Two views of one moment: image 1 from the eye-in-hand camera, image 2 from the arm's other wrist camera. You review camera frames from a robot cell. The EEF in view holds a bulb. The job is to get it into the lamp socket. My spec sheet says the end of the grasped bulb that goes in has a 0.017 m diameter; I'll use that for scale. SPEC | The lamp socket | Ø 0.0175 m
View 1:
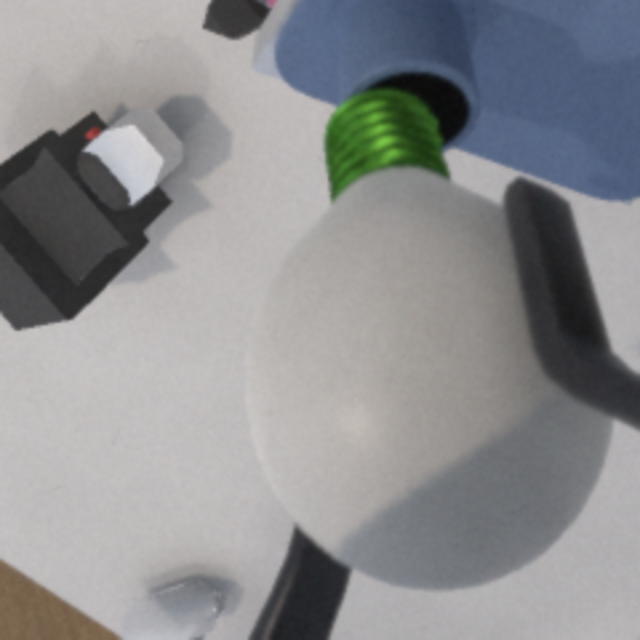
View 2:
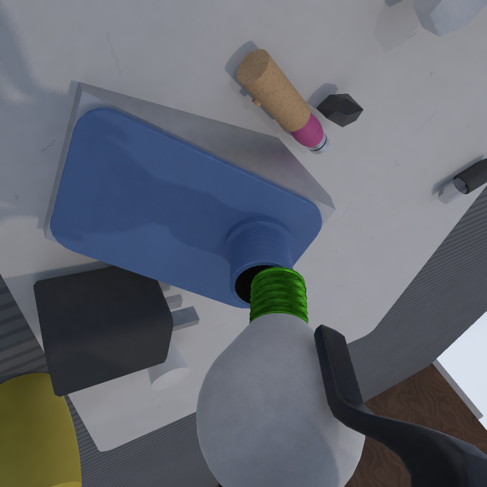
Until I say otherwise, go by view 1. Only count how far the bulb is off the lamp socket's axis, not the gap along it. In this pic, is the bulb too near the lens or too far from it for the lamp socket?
Too far

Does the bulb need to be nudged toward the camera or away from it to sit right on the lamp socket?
Toward it

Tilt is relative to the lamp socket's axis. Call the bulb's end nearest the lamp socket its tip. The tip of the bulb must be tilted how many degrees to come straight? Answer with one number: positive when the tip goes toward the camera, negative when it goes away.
+6°

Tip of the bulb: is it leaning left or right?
Left.

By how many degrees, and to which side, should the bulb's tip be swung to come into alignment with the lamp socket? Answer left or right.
5 degrees, right

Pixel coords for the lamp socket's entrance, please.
x=411, y=115

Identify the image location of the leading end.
x=379, y=131

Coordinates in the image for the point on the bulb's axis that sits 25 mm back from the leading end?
x=405, y=264

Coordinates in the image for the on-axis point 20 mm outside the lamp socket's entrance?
x=423, y=227

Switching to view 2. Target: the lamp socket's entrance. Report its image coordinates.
x=262, y=286

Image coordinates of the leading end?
x=278, y=283

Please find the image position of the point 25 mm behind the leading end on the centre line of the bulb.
x=278, y=357

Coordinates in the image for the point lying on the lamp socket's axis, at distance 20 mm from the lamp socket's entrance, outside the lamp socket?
x=266, y=337

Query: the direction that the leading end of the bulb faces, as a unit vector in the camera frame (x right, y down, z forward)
[0.06, -0.69, 0.72]

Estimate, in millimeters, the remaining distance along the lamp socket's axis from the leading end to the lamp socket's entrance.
1.2 mm

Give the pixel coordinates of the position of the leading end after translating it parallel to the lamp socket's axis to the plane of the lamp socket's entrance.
x=278, y=281

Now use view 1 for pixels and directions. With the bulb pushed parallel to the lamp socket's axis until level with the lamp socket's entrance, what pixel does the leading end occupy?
x=378, y=125

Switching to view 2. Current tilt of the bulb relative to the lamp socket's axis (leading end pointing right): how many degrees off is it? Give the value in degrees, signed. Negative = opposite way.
5

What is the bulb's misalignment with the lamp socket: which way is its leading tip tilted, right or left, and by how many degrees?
Right, 5 degrees
